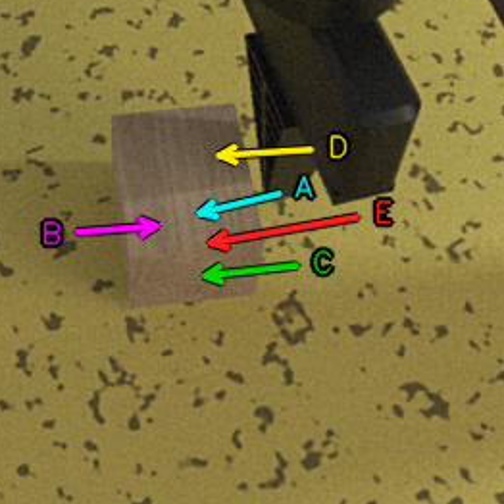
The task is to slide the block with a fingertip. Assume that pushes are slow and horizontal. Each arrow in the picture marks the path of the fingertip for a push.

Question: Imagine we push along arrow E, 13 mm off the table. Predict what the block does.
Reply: It slides, and turns clockwise by about 15° (seen from above).

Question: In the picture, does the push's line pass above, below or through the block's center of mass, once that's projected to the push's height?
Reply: Below it

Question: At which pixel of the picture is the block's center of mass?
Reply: (183, 205)

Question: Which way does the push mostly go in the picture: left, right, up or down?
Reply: left

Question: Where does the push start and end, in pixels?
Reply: From (356, 217) to (210, 243)
